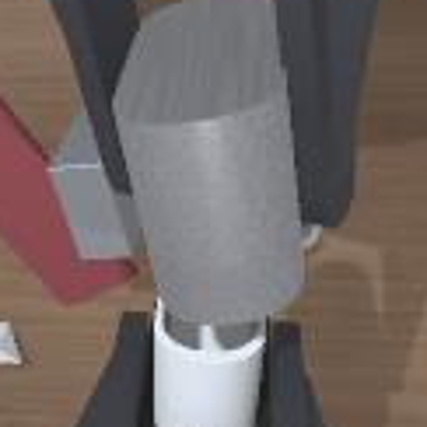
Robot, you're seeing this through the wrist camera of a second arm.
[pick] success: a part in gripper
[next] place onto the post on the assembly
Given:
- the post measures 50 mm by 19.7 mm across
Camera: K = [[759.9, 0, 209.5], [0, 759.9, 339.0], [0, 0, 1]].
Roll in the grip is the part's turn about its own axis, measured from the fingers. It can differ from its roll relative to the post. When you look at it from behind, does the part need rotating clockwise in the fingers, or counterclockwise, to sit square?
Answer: clockwise
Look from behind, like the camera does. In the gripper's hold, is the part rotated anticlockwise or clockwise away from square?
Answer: It's rotated anticlockwise by 28 degrees.
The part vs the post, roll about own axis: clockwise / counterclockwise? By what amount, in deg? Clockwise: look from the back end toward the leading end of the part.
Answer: 0°
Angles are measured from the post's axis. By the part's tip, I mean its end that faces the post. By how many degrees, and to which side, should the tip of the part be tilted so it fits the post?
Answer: 12° to the left
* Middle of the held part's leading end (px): (233, 232)
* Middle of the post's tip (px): (213, 275)
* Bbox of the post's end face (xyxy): [155, 207, 265, 363]
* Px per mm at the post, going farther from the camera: 3.1
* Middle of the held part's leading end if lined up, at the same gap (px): (216, 233)
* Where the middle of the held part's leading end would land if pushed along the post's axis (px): (230, 274)
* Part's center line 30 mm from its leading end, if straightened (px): (247, 72)
